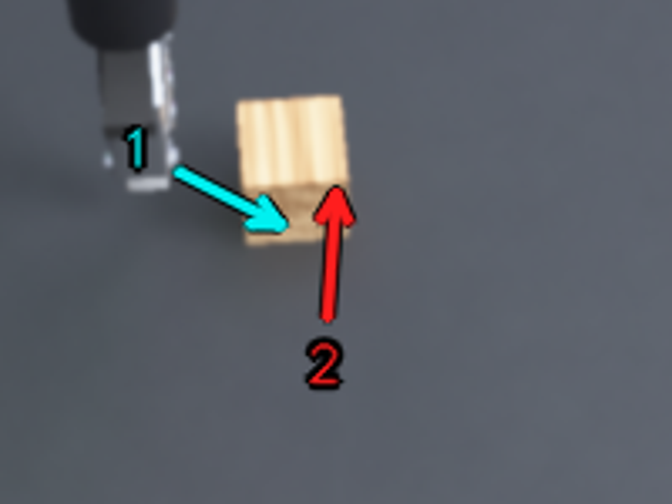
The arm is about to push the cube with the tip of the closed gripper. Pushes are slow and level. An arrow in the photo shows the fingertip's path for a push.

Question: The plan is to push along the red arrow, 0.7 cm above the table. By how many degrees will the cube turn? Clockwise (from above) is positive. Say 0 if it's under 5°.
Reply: -32
